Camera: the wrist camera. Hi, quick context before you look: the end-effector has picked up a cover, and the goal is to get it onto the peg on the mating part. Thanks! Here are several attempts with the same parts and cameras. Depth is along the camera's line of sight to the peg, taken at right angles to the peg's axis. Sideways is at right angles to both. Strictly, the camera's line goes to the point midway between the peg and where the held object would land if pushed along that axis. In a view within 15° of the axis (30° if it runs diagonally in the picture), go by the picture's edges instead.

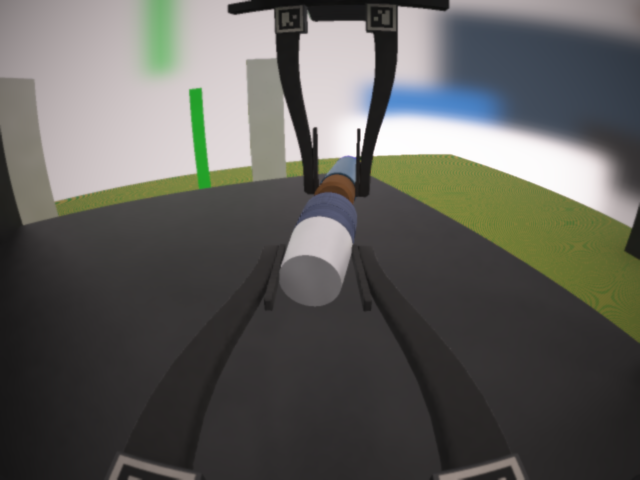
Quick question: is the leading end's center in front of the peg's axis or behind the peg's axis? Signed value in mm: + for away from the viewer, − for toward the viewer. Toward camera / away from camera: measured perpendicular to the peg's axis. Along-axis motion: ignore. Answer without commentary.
+1.8

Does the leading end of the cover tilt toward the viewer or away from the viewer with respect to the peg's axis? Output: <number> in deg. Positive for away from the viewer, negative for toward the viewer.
-7
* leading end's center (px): [329, 217]
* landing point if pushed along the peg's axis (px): [334, 205]
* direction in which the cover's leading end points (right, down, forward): [0.16, -0.49, 0.86]

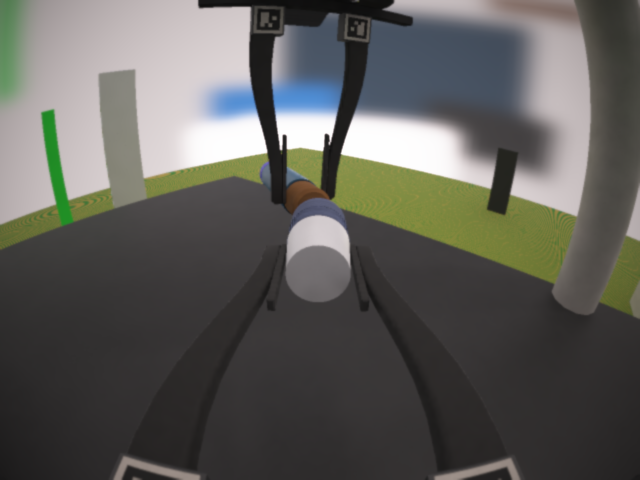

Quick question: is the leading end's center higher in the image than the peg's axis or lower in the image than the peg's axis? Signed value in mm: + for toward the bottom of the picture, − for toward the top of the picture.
+2.4

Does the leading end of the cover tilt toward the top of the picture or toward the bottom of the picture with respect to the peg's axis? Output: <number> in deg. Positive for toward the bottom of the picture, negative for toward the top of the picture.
0
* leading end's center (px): [318, 224]
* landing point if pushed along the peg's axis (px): [306, 212]
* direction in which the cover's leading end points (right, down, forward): [0.00, -0.38, 0.92]

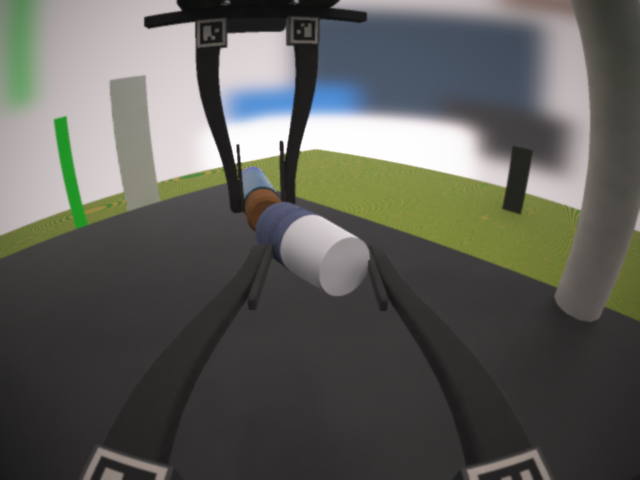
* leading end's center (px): [281, 229]
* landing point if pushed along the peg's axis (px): [274, 215]
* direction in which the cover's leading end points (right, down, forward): [-0.54, -0.29, 0.79]

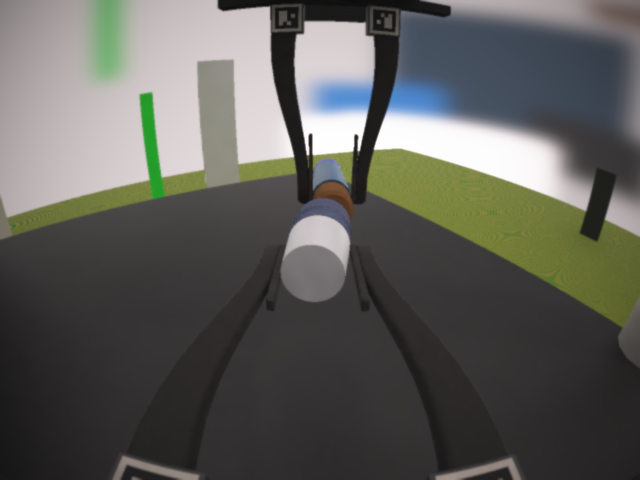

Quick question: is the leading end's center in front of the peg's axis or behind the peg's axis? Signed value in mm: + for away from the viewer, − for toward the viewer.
+2.2

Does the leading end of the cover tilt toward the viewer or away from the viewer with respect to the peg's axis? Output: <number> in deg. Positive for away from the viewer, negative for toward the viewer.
+1
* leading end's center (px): [323, 224]
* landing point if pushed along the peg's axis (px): [322, 216]
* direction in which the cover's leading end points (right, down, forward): [0.08, -0.37, 0.92]

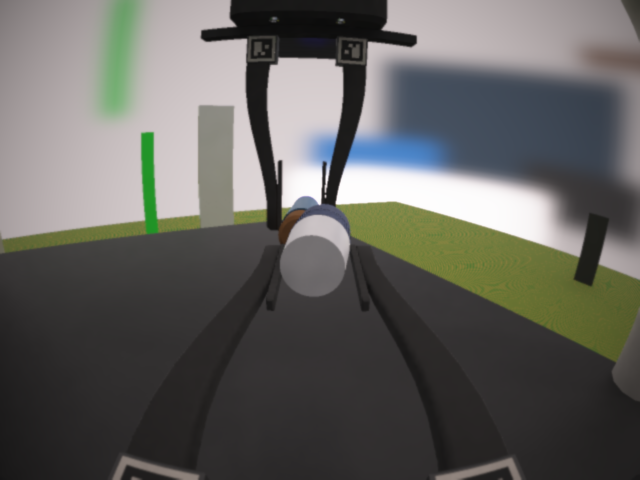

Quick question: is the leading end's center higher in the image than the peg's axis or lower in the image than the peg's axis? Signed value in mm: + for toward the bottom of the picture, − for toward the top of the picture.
-5.2

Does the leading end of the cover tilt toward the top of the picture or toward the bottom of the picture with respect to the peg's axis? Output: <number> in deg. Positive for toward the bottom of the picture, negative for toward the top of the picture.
-3
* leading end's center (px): [323, 230]
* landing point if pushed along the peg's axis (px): [322, 226]
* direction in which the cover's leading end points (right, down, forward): [0.08, -0.26, 0.96]

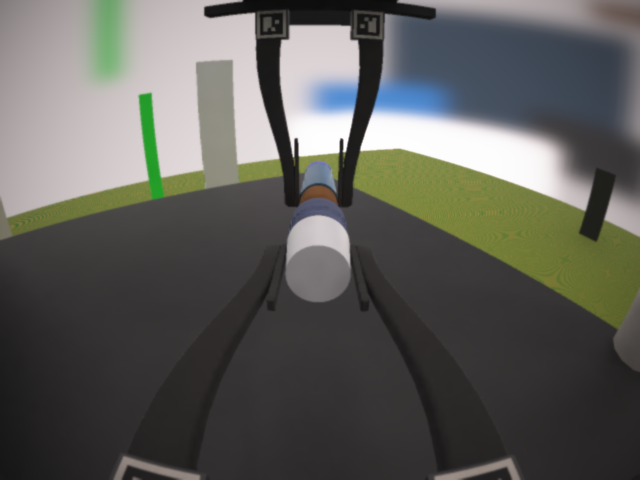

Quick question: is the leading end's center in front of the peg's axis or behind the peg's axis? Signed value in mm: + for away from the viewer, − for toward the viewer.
0.0

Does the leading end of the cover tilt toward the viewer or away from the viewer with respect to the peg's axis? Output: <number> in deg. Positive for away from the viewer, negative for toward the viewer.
0
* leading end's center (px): [318, 224]
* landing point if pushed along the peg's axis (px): [318, 214]
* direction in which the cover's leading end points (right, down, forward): [0.00, -0.38, 0.92]
